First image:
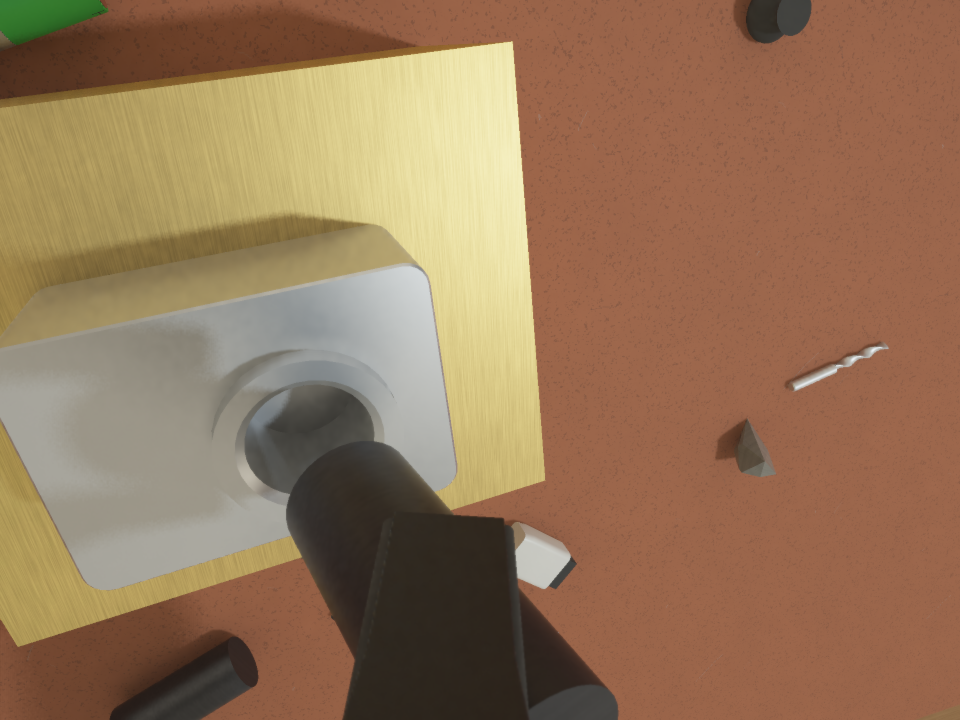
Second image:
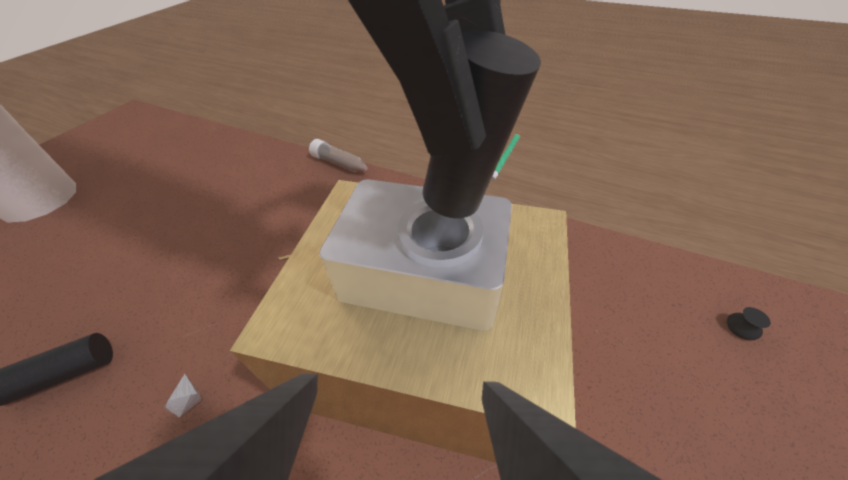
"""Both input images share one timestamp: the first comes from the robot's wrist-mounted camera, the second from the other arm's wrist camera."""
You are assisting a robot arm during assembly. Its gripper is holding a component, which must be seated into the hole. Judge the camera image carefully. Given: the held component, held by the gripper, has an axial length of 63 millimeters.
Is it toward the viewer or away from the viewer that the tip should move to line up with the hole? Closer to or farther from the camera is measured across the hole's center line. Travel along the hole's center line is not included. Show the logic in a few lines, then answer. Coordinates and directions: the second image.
The second image: tip at [451, 195], hole at [440, 226]
The first image: tip at [351, 499], hole at [312, 446]
Let g be the gap along the axis, d the offset away from the second image's camera, and s the offset to the right in the second image
s ≈ 4.9 mm
In the second image it looks 13.8 mm out along the axis: 0.7 g + 0.72 d - 0.01 s = 13.8
In the first image it looks 12.2 mm out along the axis: 0.52 g - 0.83 d - 0.18 s = 12.2
Solving: g = 21.9 mm, d = -2.0 mm
Answer: Away
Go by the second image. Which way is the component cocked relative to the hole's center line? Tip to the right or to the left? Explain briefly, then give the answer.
Tip at [451, 195]
50 mm back along its center line: [485, 91]
If it were straight, that would be at [456, 83]
The difference has a component of 29.2 px to the right
At about 3.0 px/mm, that's 29.2 / 3.0 = 9.7 mm
Its back end leans asin(9.7 / 50) = 11° that way, so its tip points to the left
Answer: Left
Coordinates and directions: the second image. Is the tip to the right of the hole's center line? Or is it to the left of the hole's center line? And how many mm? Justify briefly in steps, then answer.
Tip at [451, 195], hole at [440, 226]
Gap along the axis ≈ 21.9 mm
Pushed straight in, it lands at [450, 229]
Its miss has a component of 9.9 px to the right
Scale that way ≈ 2.02 px/mm
Offset = 9.9 / 2.02 = 4.9 mm
Answer: Right, 4.9 mm
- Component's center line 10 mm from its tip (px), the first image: [371, 528]
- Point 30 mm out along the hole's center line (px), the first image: [330, 528]
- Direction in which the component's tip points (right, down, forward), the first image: [-0.52, -0.37, 0.77]
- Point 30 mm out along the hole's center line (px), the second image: [440, 178]
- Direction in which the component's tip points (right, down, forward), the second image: [-0.16, 0.59, 0.79]
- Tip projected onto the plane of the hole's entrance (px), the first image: [336, 443]
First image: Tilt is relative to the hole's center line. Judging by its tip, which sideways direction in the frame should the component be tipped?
Right
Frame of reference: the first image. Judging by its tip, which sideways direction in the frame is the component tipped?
Left
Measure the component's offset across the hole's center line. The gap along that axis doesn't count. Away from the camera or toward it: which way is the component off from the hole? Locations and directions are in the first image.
away
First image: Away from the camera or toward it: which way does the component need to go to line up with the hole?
toward
